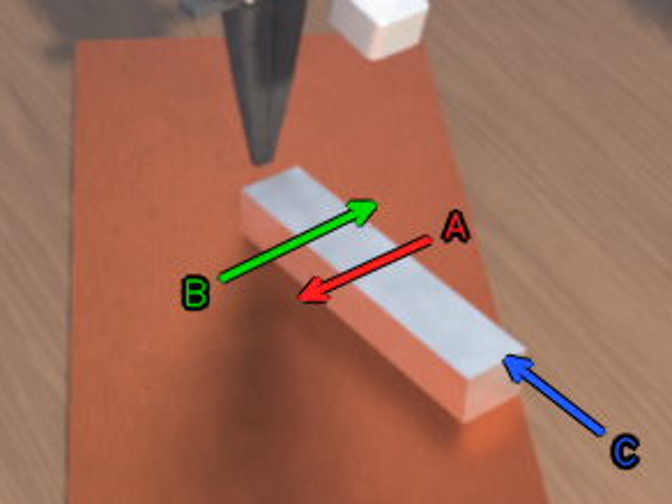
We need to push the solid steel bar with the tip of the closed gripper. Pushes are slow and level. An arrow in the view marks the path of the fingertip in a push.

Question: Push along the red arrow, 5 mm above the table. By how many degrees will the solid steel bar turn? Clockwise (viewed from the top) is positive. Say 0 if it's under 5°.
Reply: -31

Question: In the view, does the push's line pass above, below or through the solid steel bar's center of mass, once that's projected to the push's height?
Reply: Above it

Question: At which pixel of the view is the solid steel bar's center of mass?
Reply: (375, 287)

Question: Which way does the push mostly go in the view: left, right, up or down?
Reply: left

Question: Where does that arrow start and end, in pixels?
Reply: From (427, 240) to (304, 296)
